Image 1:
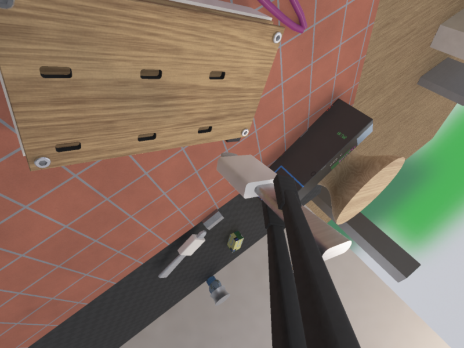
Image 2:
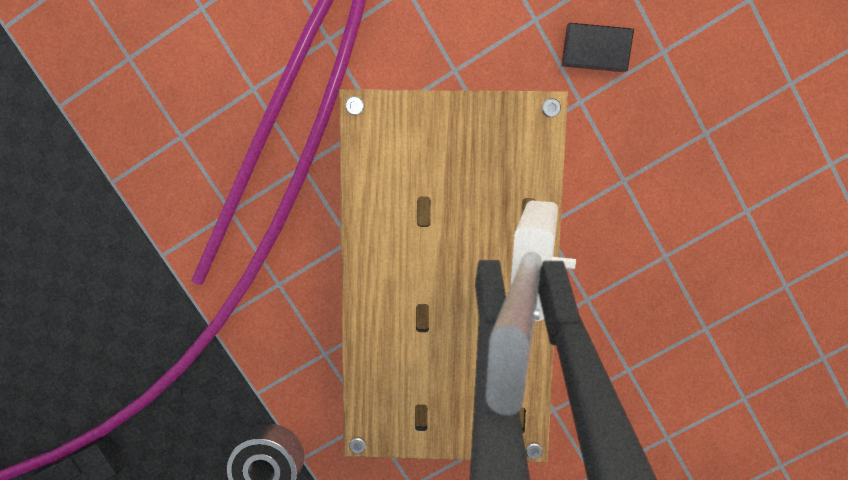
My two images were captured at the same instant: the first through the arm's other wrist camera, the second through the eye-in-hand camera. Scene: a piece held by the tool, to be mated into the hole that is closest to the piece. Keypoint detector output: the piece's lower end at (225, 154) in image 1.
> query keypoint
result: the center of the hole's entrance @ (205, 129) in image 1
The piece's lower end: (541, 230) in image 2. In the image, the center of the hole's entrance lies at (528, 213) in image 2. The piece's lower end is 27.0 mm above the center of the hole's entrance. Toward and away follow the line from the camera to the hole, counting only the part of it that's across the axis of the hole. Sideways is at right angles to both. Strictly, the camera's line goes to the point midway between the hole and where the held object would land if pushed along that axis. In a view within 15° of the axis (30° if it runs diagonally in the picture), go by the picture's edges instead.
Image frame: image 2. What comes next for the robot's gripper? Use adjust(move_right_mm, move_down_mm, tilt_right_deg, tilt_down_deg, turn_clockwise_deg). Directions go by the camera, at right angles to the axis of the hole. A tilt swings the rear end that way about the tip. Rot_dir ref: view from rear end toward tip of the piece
adjust(0.2, -1.8, 13, -7, -2)

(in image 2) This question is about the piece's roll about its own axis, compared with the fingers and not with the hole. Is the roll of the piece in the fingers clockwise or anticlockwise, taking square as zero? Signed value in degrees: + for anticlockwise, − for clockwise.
0
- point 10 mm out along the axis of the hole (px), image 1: (213, 138)
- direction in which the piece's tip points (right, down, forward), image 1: [-0.50, -0.47, 0.73]
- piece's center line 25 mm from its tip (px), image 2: (535, 256)
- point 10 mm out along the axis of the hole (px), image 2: (532, 217)
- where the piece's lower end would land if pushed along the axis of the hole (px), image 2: (527, 218)
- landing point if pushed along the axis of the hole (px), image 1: (202, 129)

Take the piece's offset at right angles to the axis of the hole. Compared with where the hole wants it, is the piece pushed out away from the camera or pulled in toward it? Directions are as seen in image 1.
Pulled in
